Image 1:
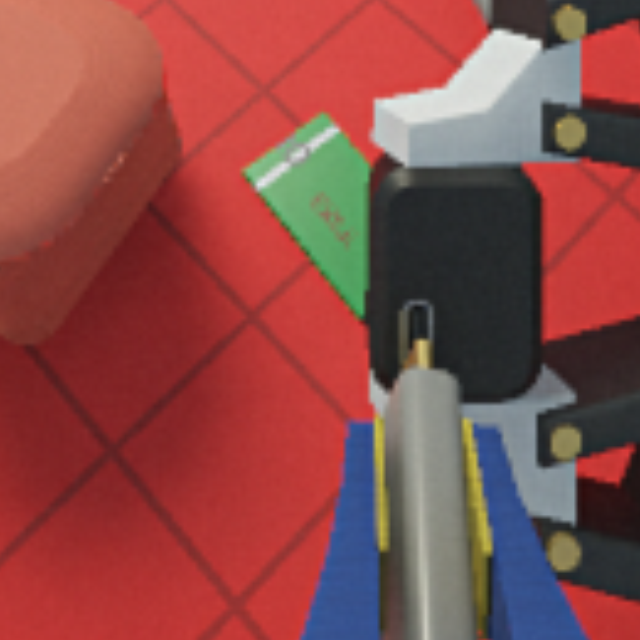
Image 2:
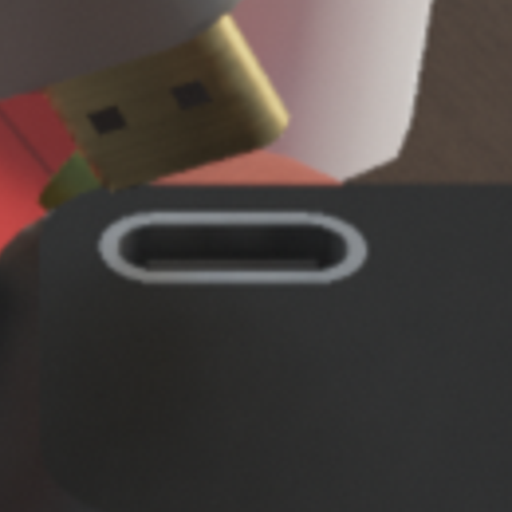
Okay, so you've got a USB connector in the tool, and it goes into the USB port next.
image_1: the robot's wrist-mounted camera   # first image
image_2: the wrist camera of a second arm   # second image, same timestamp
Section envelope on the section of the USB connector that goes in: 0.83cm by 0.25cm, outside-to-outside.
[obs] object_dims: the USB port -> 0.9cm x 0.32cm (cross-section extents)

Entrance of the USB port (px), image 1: (417, 337)
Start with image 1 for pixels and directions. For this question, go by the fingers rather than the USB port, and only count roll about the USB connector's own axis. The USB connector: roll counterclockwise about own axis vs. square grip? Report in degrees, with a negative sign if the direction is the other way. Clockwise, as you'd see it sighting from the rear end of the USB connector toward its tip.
-15.2
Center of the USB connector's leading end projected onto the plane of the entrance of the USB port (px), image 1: (414, 348)
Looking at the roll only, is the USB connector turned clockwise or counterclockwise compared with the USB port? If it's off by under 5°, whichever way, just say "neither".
Clockwise
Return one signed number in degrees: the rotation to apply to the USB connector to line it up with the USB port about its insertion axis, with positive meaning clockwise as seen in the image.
-15.2
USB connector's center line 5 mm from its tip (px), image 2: (134, 53)
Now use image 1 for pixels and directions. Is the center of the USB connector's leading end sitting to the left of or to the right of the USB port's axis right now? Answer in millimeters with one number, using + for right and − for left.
-0.7
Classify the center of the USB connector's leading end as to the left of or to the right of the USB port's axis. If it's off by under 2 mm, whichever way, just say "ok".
ok
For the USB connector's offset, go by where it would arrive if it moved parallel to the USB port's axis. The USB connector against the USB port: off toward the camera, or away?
away
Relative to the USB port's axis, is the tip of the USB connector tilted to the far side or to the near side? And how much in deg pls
27.7° to the near side
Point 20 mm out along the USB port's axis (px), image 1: (430, 394)
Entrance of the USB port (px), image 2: (232, 248)
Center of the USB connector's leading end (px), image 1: (416, 358)
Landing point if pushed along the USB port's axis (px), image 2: (194, 242)
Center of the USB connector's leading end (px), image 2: (196, 153)
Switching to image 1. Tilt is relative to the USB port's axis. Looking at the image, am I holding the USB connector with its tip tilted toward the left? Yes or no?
No
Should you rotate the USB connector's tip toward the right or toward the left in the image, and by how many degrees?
Toward the left, 7.8°
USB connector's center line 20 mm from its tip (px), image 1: (422, 493)
